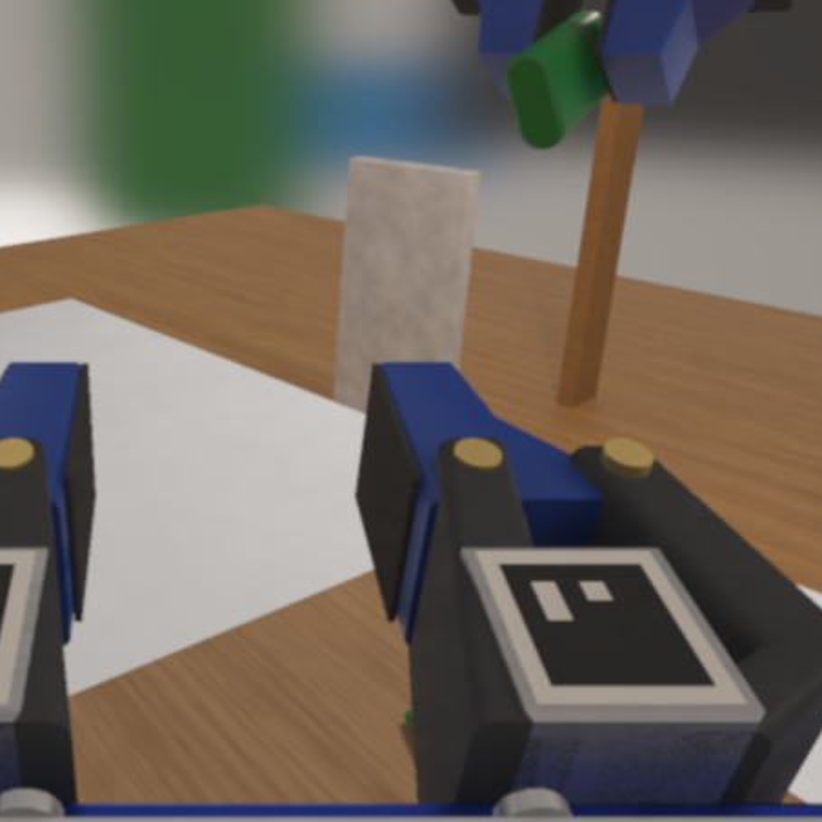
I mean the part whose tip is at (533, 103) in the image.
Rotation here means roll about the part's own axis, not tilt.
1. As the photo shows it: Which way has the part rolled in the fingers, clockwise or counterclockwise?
counterclockwise
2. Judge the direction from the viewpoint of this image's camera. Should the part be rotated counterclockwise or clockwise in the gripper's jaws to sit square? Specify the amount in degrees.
clockwise, 18 degrees
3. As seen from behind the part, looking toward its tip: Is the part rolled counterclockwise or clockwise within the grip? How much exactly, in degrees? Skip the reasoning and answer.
clockwise, 18 degrees
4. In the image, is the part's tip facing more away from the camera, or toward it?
toward
